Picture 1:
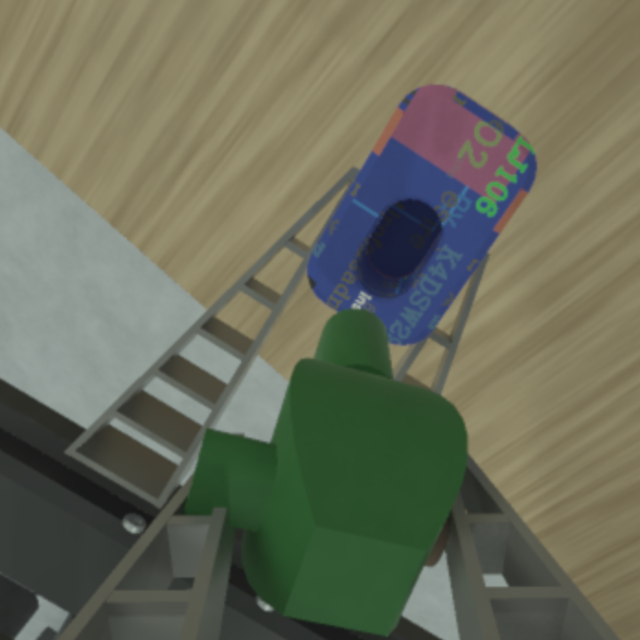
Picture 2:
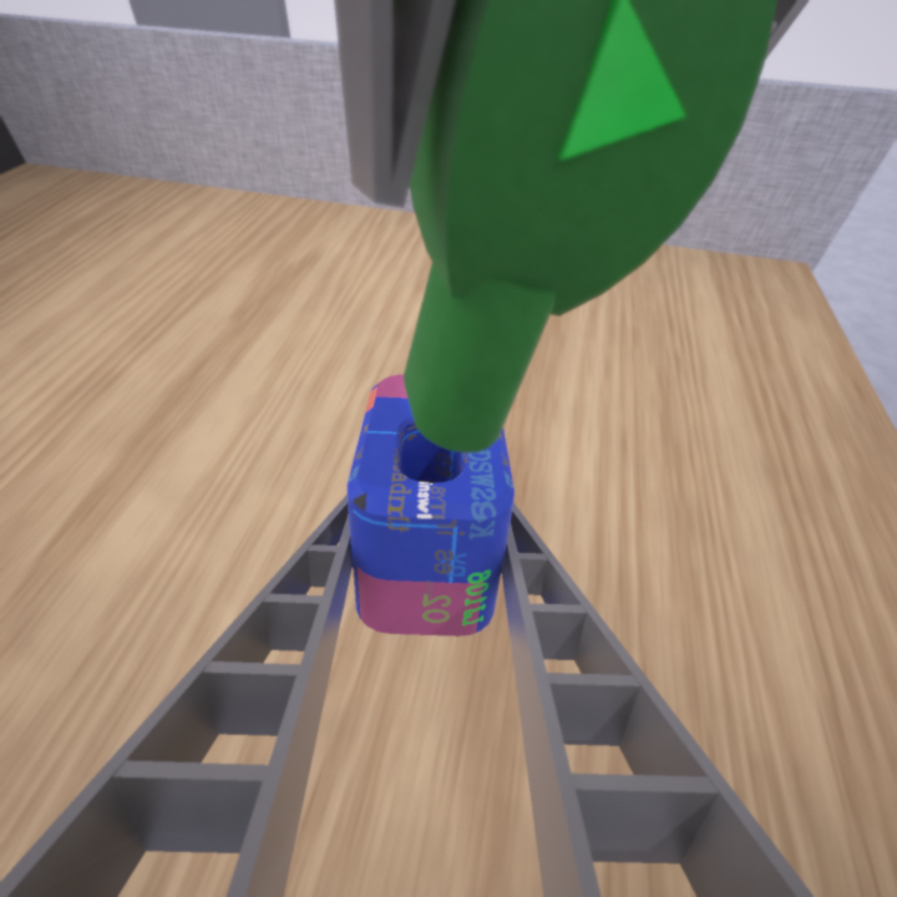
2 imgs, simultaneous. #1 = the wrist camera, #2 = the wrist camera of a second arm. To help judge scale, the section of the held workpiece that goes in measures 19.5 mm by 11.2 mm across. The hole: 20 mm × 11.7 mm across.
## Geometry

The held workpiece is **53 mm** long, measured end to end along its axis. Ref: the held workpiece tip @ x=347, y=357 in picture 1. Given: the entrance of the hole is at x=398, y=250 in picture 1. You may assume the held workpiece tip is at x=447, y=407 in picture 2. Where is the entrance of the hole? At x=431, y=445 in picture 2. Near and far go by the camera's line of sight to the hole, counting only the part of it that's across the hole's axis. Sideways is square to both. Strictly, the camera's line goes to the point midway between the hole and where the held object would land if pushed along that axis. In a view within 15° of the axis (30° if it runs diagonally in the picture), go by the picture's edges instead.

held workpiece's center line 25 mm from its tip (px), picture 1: x=349, y=439
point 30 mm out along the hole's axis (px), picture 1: x=379, y=292
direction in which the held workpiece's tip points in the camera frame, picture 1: [-0.04, -0.48, 0.88]
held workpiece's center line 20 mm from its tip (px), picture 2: x=496, y=259
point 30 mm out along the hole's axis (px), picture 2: x=439, y=276
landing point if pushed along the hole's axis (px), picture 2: x=441, y=507
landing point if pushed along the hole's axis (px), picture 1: x=361, y=326
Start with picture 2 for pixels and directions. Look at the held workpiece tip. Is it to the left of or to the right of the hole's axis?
right
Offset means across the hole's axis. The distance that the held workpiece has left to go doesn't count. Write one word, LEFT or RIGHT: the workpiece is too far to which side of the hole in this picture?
RIGHT
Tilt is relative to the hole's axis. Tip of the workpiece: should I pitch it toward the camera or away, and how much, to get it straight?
Toward, 2°
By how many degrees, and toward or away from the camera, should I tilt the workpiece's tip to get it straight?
2 degrees, toward the camera.
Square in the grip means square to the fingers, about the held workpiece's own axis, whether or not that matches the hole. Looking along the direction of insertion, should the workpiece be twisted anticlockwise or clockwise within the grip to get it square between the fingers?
anticlockwise
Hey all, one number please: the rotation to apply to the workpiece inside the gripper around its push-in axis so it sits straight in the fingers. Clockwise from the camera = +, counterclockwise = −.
-16°
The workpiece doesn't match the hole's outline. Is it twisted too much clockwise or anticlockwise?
anticlockwise
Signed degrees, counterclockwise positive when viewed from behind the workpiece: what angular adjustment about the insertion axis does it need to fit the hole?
-13
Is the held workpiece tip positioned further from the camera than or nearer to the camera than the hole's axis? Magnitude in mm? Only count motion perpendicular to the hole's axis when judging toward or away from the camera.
16.3 mm nearer
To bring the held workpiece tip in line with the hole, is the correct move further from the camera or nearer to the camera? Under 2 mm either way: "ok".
further
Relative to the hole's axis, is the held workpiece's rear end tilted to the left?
no
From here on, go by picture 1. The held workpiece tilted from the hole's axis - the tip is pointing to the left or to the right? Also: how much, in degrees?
12° left
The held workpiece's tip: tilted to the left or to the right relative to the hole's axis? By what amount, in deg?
12° left
